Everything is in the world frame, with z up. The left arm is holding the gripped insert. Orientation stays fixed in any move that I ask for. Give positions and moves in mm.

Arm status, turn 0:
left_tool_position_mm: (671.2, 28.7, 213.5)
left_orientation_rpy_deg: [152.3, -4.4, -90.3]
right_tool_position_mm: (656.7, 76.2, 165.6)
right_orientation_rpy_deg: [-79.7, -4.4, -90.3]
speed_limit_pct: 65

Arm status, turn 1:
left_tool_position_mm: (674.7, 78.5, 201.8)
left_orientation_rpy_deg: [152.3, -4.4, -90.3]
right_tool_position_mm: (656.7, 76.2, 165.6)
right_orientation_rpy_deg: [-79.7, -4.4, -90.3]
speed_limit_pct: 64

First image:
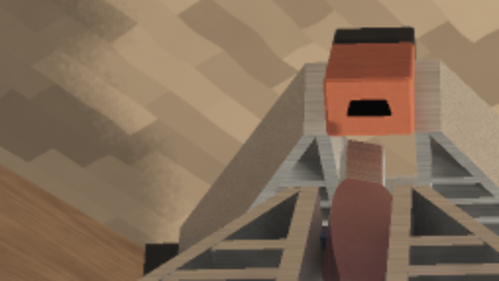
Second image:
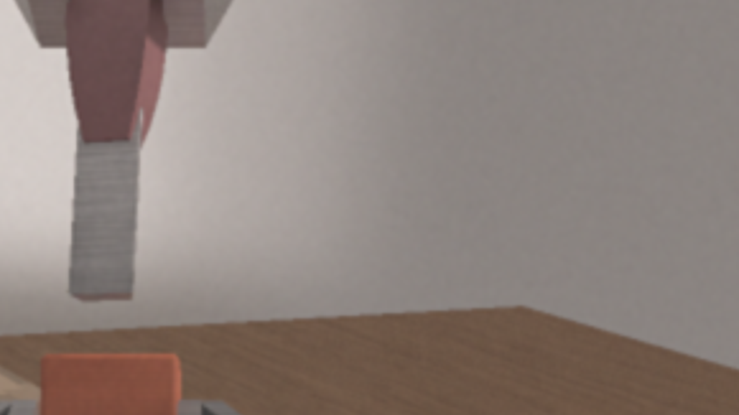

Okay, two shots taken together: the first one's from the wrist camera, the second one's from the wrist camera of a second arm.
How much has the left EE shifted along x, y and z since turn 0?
(3.5, 49.8, -11.7)

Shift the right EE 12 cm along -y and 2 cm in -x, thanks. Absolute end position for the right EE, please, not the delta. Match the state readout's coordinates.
(636.7, -43.8, 165.6)
